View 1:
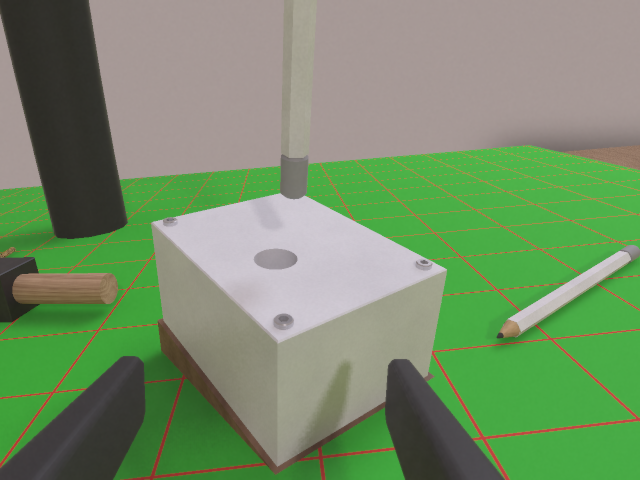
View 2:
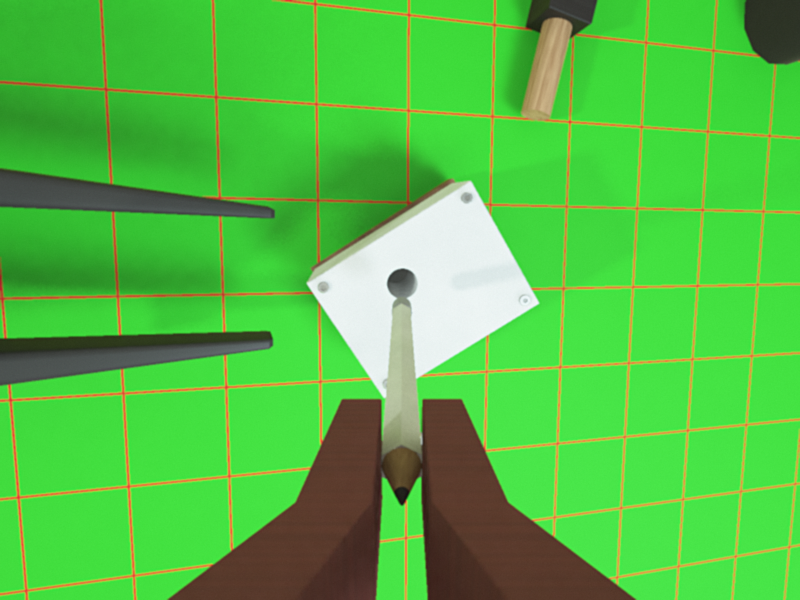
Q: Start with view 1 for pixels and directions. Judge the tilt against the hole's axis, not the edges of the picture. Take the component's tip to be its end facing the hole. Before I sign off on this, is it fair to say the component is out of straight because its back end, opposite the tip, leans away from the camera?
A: No

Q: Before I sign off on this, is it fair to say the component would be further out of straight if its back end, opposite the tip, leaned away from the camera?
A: No

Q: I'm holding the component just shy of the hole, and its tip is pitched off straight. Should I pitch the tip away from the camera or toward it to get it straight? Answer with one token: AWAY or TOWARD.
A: TOWARD

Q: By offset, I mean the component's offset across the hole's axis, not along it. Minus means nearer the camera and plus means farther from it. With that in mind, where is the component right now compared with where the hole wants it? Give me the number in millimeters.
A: -2.0 mm

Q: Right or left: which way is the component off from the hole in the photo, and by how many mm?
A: Right, 5.4 mm

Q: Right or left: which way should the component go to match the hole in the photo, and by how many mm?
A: Left, 5.4 mm

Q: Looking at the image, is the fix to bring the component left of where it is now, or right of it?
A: The fix is to bring it left.
